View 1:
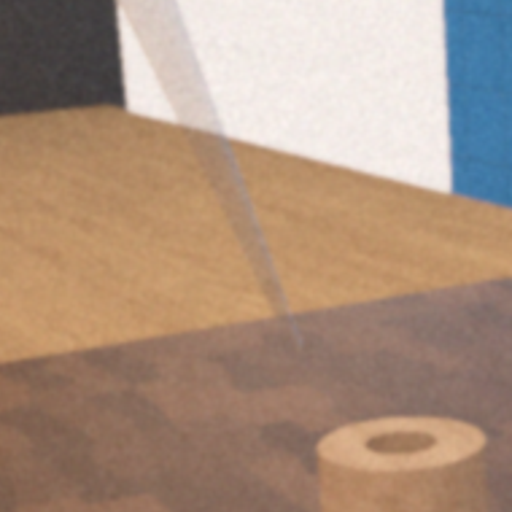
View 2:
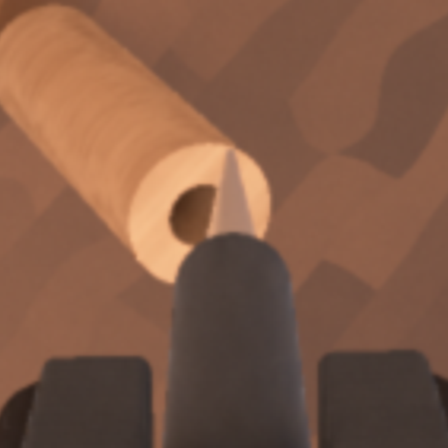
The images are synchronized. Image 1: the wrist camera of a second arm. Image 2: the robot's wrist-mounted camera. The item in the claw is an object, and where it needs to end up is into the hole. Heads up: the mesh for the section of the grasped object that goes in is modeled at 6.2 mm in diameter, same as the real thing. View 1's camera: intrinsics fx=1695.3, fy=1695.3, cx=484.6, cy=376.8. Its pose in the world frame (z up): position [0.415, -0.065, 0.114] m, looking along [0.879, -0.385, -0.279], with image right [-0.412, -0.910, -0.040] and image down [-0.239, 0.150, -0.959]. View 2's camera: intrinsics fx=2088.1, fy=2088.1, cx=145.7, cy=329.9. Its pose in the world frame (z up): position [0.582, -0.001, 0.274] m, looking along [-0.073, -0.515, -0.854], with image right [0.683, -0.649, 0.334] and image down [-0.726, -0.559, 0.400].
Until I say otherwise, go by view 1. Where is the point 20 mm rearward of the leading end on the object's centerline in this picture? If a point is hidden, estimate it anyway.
(229, 189)
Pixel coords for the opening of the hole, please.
(401, 442)
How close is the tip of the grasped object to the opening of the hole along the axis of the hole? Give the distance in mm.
10.3 mm
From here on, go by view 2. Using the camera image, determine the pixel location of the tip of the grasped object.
(230, 154)
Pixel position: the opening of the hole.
(200, 215)
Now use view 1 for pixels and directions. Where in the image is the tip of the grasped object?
(297, 346)
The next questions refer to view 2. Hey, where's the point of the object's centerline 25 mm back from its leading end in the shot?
(231, 207)
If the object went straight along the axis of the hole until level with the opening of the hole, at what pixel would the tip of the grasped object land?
(198, 125)
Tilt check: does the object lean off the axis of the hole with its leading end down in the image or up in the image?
Down
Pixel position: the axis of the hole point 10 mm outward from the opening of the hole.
(230, 245)
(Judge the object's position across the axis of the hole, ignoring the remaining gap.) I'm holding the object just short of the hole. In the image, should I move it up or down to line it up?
down
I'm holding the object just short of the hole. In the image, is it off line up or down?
up
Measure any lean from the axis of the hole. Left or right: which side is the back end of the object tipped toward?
Left
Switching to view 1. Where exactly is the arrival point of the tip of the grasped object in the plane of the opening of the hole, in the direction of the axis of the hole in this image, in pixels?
(303, 436)
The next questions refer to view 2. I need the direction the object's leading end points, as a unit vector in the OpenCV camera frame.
[0.03, -0.30, 0.95]
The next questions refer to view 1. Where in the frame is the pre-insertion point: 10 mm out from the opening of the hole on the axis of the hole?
(396, 353)
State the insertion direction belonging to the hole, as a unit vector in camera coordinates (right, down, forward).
[0.04, 0.96, 0.28]
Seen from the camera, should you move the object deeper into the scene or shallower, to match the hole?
Shallower
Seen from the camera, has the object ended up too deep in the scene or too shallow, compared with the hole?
Too deep
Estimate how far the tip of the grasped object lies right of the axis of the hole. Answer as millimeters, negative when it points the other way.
-10.6
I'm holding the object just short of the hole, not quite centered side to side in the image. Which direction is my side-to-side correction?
Rightward.
